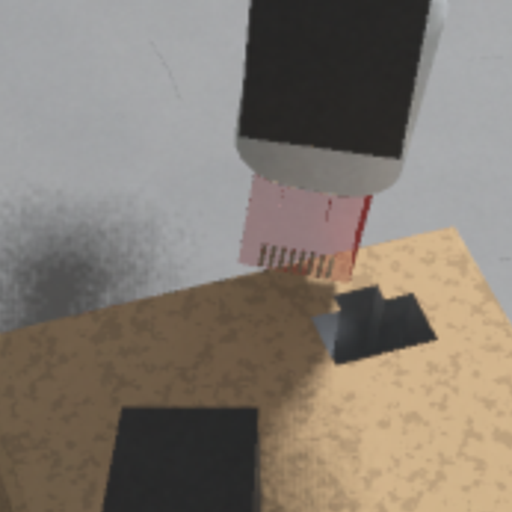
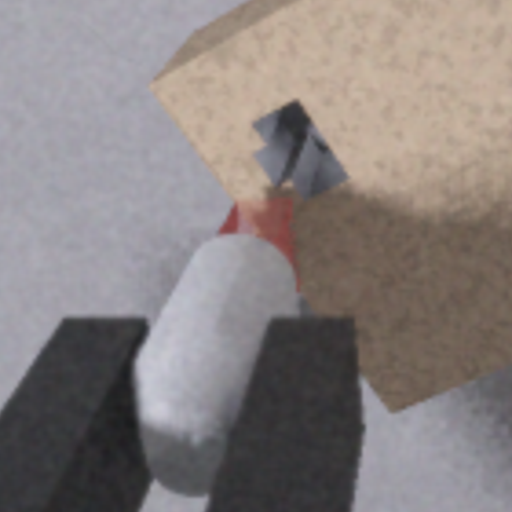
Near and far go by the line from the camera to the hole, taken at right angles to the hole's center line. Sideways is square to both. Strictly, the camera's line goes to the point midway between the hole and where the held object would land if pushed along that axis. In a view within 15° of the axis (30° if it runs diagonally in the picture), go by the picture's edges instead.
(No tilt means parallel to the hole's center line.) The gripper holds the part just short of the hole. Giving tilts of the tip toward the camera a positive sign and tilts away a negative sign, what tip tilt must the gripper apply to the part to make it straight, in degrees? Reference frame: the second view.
+4°
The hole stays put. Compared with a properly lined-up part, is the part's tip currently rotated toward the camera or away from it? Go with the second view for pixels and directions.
The tip is rotated 4° away from the camera.
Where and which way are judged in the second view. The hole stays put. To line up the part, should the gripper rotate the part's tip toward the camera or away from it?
Rotate the tip 4° toward the camera.
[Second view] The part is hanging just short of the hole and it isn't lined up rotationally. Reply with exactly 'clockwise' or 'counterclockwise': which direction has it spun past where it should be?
clockwise
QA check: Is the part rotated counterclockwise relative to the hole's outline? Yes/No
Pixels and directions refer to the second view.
No
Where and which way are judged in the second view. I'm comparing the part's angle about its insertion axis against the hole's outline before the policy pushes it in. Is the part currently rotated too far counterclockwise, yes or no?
No.
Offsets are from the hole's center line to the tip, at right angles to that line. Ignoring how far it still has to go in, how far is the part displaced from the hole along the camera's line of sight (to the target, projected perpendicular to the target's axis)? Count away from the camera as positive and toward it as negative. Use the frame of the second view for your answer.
+10 mm
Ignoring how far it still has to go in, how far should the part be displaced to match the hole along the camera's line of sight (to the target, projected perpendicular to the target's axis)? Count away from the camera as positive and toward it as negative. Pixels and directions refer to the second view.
-10 mm
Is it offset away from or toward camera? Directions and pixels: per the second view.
Away
